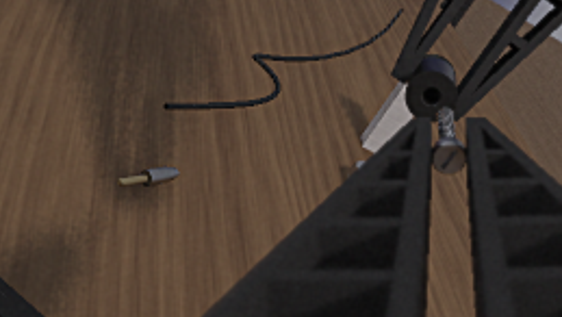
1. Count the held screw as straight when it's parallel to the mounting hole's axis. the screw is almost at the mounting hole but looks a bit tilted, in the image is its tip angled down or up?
its tip is angled up.
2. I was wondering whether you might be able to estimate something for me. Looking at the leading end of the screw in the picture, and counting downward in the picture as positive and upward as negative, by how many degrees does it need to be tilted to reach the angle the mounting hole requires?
+3°
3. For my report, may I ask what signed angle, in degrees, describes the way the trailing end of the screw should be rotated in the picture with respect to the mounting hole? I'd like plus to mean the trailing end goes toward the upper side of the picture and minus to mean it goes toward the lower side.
+3°
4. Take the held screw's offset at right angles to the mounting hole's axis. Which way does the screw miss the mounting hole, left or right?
right
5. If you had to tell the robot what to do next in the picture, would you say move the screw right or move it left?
I'd say move it left.
